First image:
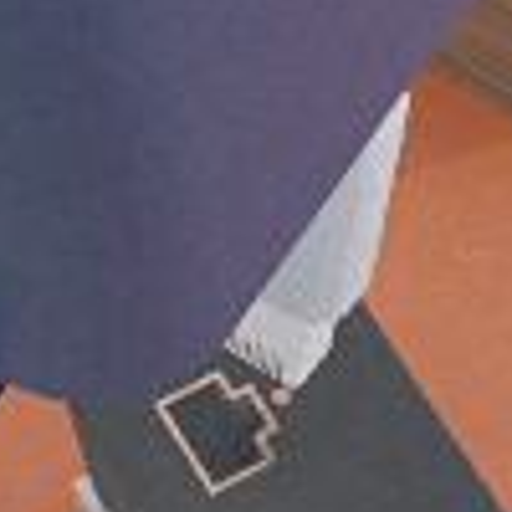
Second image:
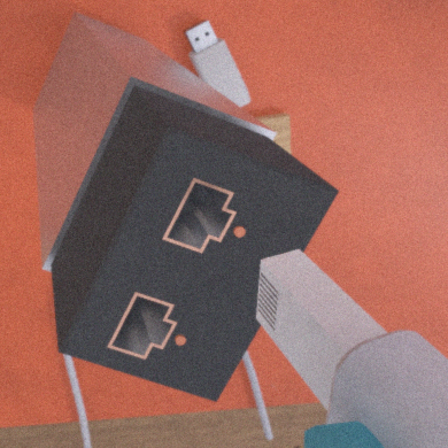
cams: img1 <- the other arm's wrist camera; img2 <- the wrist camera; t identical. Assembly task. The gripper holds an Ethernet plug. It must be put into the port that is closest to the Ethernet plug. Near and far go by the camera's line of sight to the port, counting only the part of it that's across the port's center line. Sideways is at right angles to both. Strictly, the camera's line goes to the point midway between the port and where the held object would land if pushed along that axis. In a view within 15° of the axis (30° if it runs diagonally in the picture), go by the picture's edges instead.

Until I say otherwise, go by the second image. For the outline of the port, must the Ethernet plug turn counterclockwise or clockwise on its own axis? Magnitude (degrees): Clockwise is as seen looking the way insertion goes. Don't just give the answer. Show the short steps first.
Across its tip, its midline runs from [250, 290] to [301, 275]
Matched to the port, that would run from [254, 278] to [296, 287]
So it's rolled about 28° counterclockwise
Answer: 28° clockwise
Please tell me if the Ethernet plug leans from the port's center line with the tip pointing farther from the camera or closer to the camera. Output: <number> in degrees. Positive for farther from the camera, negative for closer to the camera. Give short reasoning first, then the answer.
Tip at [276, 283]
20 mm back along its center line: [412, 435]
If it were straight, that would be at [386, 427]
The difference has a component of 25.5 px farther from the camera
At about 7.12 px/mm, that's 25.5 / 7.12 = 3.6 mm
Its back end leans asin(3.6 / 20) = 10° that way, so its tip points closer to the camera
Answer: -10
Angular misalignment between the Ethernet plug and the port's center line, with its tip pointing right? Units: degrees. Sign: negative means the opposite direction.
-5
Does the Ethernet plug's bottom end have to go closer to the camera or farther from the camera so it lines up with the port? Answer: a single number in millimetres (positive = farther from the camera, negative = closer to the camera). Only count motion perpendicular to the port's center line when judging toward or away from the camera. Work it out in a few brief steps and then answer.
The second image: tip at [276, 283], port at [197, 216]
The first image: tip at [267, 343], port at [215, 432]
Let g be the gap along the axis, d the offset away from the second image's camera, and s the offset to the right in the second image
s ≈ 4.1 mm
In the second image it looks 13.1 mm out along the axis: 0.64 g + 0.77 d - 0.03 s = 13.1
In the first image it looks 7.5 mm across the axis (right is positive): 0.97 d + 0.25 s = 7.5
Solving: g = 12.6 mm, d = 6.7 mm
Answer: -6.7
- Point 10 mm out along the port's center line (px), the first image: [205, 387]
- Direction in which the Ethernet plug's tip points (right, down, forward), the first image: [-0.17, 0.44, 0.88]
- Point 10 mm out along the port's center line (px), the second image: [223, 254]
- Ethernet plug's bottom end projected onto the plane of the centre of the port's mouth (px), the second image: [235, 230]
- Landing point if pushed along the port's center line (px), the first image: [277, 400]
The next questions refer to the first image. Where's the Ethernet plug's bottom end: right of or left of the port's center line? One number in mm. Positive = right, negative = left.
7.4
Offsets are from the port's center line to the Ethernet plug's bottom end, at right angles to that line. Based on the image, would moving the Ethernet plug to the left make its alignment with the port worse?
No
